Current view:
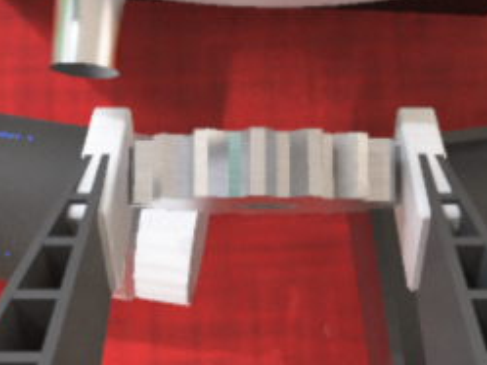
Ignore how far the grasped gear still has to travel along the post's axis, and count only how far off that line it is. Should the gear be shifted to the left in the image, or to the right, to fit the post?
It should be shifted to the left.

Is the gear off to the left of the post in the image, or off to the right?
It's off to the right.

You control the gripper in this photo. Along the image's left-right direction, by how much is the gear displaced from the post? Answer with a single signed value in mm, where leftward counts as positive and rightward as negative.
-32.6 mm

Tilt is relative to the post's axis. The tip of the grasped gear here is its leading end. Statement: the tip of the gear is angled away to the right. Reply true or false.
false

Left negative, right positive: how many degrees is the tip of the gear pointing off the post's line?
-3°

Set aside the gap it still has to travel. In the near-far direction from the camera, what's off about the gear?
It's too far from the camera.

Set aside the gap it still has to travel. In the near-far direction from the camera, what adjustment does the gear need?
Move it nearer the camera.
